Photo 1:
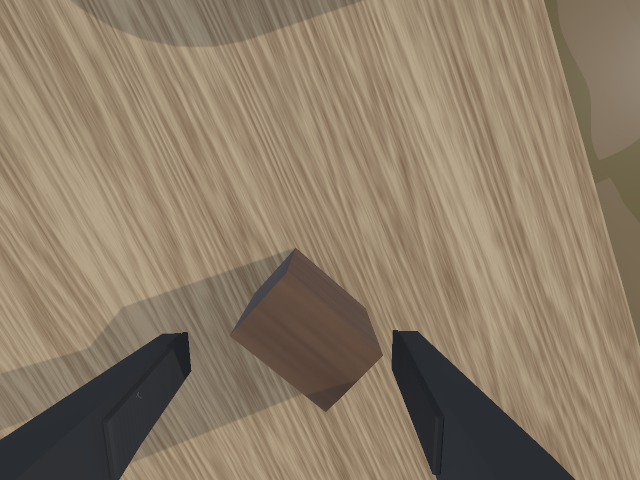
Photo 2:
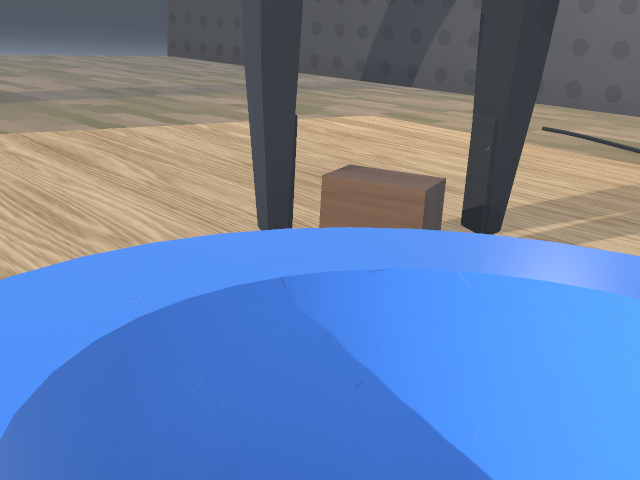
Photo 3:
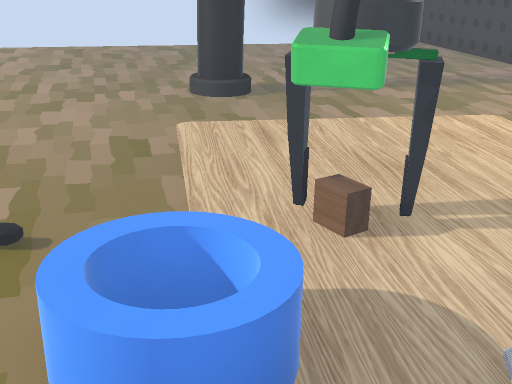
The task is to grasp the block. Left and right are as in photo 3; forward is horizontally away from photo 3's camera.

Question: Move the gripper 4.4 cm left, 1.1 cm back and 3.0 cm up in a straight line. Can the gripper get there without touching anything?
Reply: No
